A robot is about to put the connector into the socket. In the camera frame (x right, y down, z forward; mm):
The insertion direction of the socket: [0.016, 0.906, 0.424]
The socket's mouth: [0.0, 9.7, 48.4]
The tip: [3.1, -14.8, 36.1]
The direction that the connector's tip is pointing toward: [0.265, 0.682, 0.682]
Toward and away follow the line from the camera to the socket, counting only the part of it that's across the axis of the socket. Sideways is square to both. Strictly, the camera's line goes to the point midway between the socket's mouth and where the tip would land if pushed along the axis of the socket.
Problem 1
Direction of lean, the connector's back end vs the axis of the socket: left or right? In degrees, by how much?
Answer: 14 degrees left
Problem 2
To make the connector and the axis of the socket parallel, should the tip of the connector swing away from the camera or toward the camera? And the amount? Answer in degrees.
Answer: 20 degrees toward
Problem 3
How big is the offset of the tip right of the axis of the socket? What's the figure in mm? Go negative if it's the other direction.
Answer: +3.5
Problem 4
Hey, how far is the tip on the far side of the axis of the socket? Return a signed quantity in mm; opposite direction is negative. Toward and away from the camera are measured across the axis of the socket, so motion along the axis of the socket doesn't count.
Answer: -0.6
